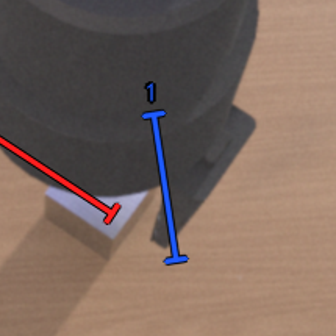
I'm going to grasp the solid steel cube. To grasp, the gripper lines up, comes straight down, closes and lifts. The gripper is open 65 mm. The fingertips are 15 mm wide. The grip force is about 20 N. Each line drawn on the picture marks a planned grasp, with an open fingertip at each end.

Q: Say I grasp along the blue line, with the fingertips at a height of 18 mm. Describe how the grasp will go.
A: It slips out as the fingers close.
